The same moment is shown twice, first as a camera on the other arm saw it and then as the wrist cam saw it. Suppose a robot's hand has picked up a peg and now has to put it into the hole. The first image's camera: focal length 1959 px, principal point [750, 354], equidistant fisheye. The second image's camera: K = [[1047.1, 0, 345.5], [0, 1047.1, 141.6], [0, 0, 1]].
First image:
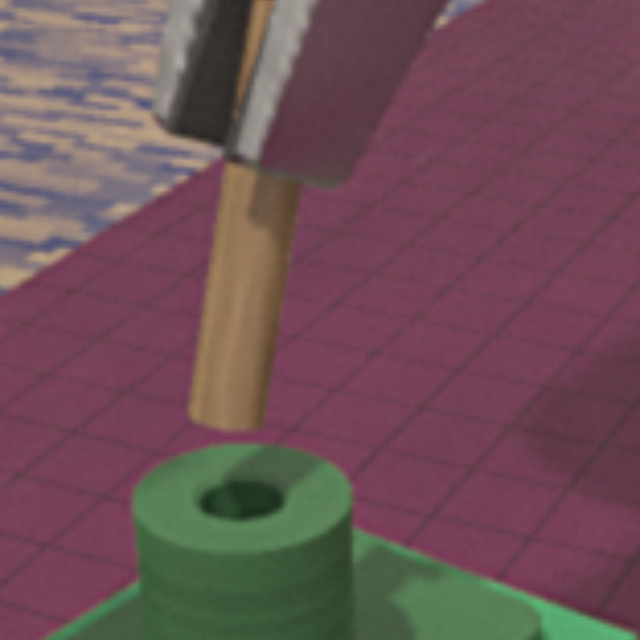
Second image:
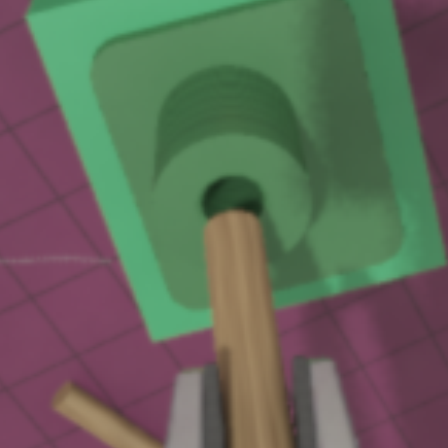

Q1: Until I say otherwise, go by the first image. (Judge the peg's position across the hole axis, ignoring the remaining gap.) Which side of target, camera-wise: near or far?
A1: Near.
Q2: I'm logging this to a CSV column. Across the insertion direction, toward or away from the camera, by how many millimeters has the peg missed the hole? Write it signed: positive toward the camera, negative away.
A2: 1.1
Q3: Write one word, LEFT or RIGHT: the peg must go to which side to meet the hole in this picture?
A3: RIGHT
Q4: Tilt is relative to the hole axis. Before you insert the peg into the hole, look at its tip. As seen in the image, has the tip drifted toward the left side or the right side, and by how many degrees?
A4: The left side, 11 degrees
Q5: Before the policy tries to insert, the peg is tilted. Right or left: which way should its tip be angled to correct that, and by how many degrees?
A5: Right, 11 degrees
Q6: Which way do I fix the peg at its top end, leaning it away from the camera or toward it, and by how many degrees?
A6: Toward the camera, 11°
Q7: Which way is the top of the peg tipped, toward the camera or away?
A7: away
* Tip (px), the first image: [226, 418]
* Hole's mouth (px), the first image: [241, 495]
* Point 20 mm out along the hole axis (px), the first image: [233, 291]
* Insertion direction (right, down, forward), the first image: [-0.08, 0.90, 0.42]
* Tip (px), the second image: [232, 232]
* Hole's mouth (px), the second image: [233, 206]
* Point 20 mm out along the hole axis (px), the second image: [240, 299]
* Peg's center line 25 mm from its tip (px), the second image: [256, 413]
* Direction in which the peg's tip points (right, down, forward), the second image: [-0.17, -0.66, 0.73]
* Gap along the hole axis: 8.4 mm
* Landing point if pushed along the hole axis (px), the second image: [230, 196]
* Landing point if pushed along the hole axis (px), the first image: [230, 502]
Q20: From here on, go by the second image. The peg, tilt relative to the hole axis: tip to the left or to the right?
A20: Left
